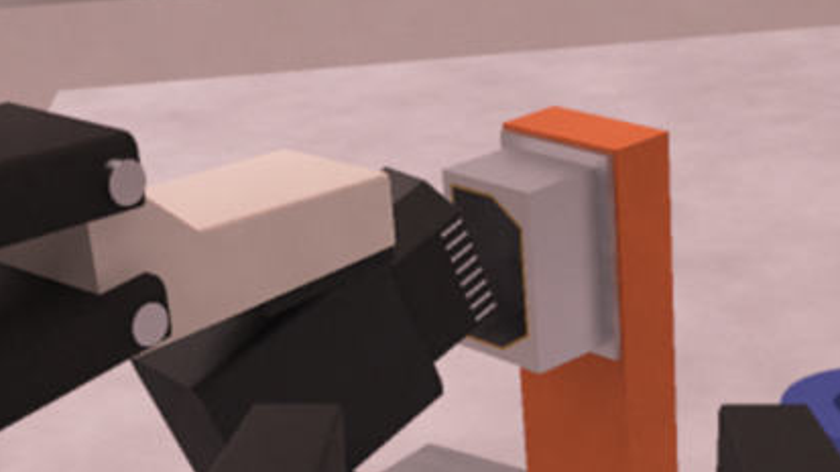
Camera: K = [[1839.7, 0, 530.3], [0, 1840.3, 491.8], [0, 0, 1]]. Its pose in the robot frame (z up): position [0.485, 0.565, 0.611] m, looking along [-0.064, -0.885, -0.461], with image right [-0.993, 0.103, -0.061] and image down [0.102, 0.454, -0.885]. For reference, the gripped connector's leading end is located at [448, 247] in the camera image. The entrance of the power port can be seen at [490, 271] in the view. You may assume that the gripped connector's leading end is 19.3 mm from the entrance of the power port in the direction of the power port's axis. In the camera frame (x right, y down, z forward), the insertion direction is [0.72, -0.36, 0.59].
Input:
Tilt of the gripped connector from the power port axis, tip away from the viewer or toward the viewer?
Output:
Toward

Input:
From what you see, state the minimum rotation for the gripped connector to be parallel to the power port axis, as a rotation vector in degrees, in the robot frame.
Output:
[12, -16, 3]

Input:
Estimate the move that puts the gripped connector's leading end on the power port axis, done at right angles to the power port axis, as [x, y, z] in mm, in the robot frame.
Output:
[8.7, -11.1, -12.5]

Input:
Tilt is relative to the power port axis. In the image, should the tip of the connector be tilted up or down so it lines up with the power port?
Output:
down

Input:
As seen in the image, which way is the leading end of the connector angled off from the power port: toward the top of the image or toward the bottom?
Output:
top

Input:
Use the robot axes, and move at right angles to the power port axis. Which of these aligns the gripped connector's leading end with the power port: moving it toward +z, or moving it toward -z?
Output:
-z

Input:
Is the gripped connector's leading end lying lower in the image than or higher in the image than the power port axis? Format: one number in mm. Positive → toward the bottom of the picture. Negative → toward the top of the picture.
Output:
-5.1

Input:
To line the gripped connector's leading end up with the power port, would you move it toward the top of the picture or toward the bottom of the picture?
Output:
Down

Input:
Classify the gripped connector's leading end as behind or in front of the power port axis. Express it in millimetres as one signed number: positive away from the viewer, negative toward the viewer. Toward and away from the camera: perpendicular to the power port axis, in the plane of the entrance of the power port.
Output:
-18.1

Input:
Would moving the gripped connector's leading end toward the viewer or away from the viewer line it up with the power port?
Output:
Away

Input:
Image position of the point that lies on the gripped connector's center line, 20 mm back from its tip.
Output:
[335, 339]

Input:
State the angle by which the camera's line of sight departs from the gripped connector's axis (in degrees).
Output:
65

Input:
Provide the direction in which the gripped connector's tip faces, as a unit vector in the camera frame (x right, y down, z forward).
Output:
[0.69, -0.62, 0.37]

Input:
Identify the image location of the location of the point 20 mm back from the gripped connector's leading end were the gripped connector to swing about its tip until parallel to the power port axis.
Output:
[326, 292]

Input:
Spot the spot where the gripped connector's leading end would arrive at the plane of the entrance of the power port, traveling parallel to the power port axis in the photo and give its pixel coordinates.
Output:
[554, 207]
